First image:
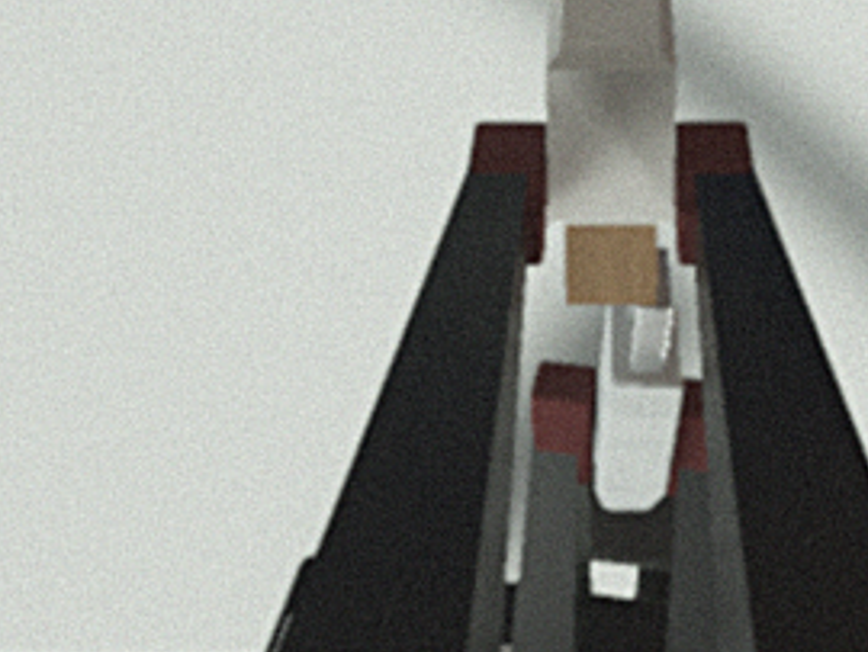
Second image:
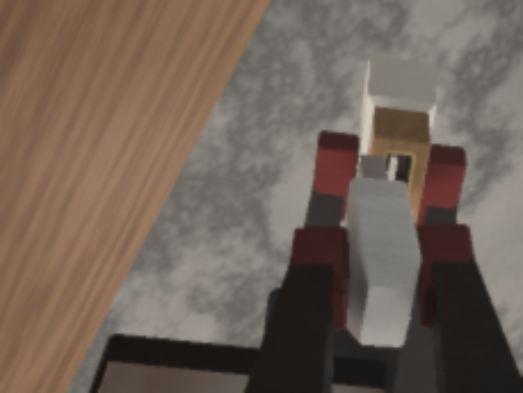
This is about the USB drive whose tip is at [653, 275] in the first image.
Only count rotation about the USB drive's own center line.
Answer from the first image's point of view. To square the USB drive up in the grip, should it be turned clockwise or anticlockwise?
clockwise
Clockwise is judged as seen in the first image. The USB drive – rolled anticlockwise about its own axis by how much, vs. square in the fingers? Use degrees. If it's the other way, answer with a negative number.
9
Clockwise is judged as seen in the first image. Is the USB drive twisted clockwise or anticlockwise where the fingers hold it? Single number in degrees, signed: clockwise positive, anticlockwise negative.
-9
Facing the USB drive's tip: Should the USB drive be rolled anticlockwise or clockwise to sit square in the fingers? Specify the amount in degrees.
clockwise, 9°
